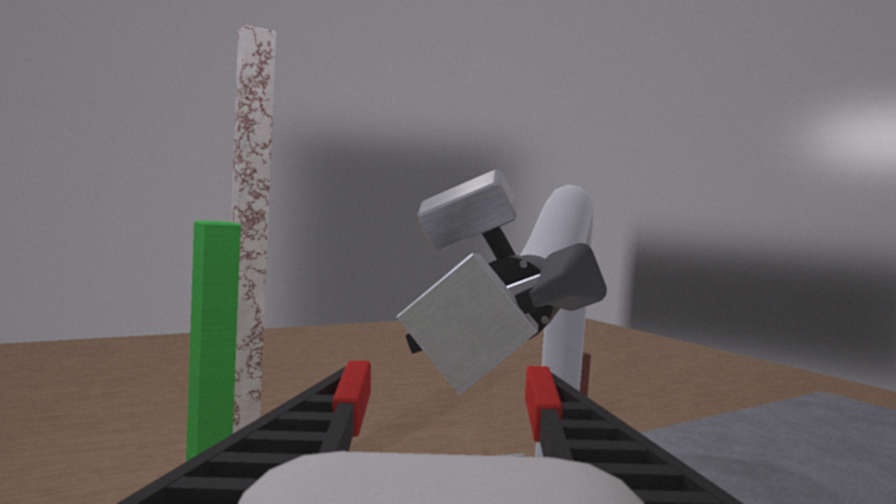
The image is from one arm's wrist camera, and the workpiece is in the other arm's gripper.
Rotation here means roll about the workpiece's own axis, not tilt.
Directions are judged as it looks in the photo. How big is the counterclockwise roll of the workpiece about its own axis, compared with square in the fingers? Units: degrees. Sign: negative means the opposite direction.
19
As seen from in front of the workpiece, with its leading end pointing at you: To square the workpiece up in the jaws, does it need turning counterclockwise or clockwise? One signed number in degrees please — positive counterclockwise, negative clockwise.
-19
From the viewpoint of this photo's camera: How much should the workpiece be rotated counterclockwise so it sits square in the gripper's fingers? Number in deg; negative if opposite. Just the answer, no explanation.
-19
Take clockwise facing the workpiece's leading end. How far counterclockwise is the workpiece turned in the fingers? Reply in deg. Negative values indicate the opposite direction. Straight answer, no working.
19
